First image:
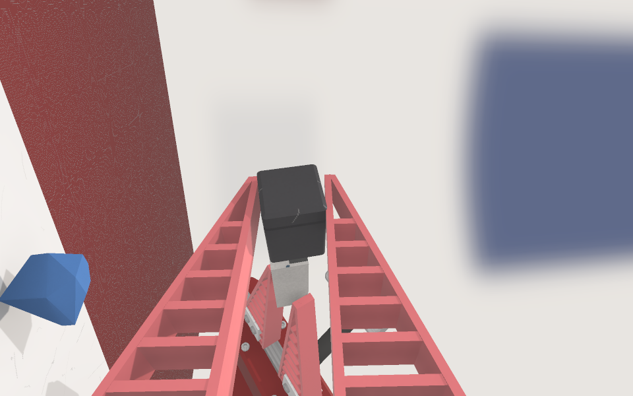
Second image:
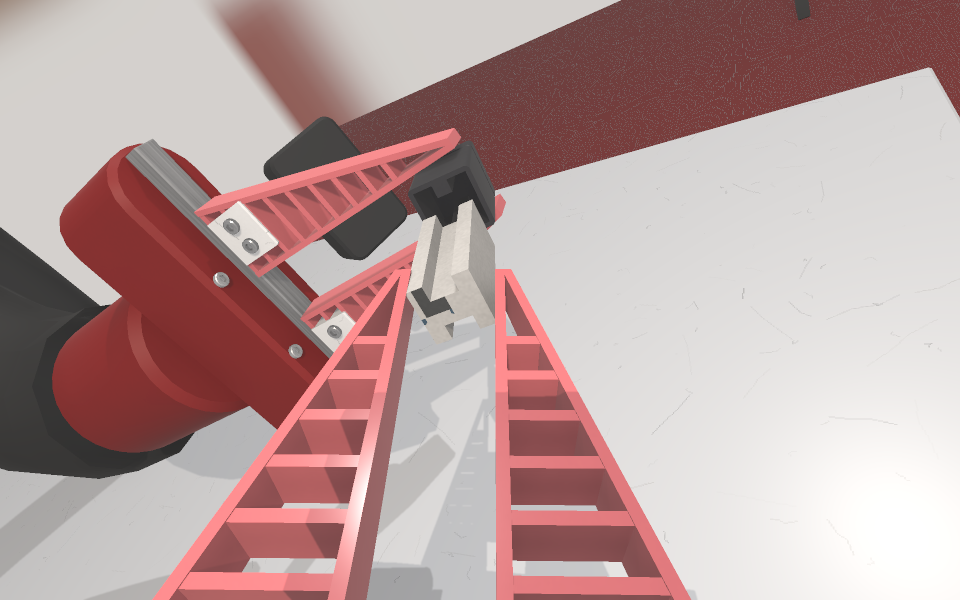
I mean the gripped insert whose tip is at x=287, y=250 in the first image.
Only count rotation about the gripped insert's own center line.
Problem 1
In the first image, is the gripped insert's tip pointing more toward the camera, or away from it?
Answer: toward

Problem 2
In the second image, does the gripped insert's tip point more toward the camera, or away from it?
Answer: away

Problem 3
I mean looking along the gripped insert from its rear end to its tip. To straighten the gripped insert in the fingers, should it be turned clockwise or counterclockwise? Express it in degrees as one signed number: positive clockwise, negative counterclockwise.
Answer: 24
